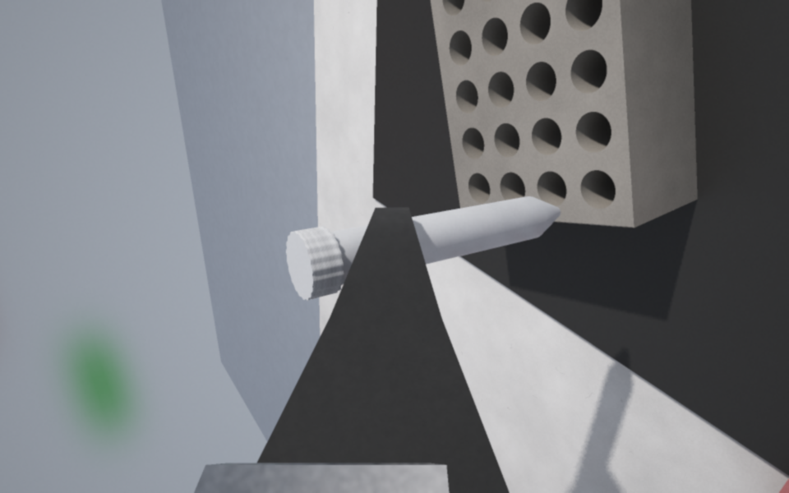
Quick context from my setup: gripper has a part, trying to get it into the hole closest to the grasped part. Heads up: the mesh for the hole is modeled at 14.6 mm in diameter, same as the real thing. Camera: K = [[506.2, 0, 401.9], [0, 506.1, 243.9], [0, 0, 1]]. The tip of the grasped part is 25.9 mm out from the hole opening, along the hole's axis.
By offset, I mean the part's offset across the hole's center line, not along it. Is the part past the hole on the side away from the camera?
No

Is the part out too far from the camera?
No

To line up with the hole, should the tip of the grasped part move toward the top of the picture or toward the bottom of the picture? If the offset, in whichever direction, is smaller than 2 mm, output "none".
Up

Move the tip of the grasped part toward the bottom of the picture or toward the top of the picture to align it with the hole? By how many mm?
Up, 3 mm

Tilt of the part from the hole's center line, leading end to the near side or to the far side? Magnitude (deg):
Near side, 1°

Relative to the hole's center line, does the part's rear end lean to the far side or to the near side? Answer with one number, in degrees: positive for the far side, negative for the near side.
+1

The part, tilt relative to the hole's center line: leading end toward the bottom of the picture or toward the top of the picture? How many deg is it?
Down, 6°

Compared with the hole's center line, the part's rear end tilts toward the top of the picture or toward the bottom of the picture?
Up

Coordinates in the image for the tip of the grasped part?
x=556, y=211

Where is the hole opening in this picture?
x=597, y=189

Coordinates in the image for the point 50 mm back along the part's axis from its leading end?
x=439, y=236

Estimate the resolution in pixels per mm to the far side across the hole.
2.4

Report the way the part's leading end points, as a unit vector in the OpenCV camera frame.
[0.84, -0.18, 0.51]

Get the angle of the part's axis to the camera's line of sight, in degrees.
42°

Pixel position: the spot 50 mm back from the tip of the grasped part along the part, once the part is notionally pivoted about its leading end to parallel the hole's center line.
x=446, y=252

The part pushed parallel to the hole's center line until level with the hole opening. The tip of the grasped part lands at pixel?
x=601, y=195
